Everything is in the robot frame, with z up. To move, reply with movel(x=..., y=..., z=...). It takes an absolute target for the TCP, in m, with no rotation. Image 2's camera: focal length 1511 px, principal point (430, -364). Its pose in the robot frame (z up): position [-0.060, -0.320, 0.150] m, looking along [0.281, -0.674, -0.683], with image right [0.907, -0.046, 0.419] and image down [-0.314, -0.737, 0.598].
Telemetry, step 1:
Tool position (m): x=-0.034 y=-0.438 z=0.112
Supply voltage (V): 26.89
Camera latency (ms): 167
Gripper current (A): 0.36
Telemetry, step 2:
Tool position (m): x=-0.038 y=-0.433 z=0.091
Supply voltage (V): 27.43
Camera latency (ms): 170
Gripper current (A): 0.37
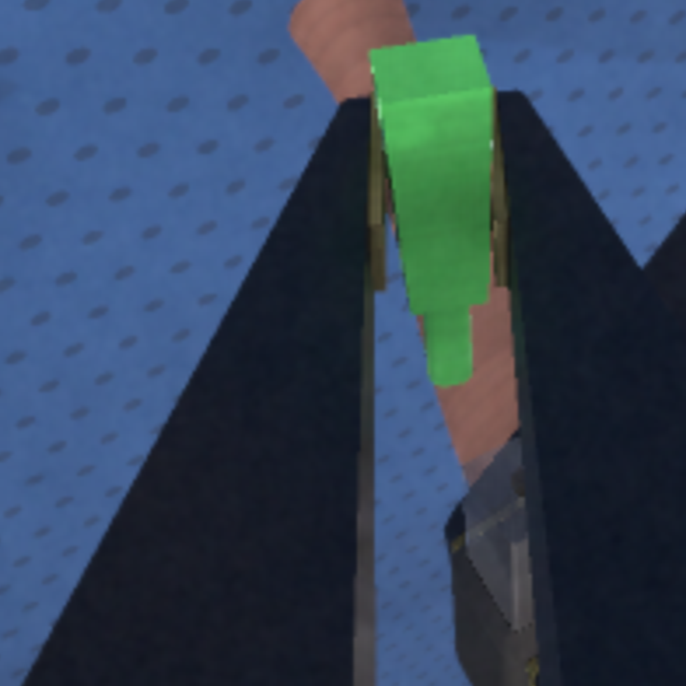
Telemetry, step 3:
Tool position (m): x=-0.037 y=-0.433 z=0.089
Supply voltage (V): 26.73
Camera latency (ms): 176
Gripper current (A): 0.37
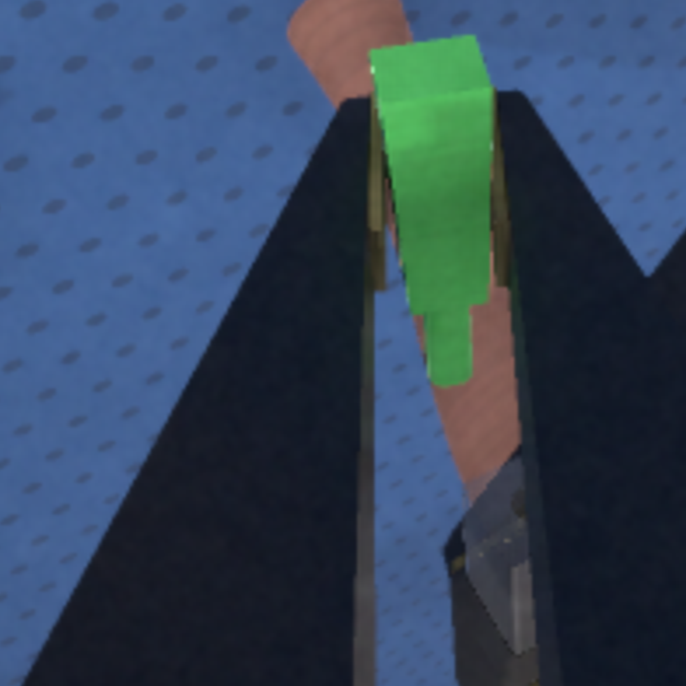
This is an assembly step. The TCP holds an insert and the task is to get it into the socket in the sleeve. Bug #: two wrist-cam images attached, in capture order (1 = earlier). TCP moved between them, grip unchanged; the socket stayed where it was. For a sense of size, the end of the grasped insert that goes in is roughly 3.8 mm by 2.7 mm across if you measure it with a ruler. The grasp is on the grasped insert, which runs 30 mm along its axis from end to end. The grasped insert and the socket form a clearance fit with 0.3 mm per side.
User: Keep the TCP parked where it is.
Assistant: movel(x=-0.037, y=-0.433, z=0.089)
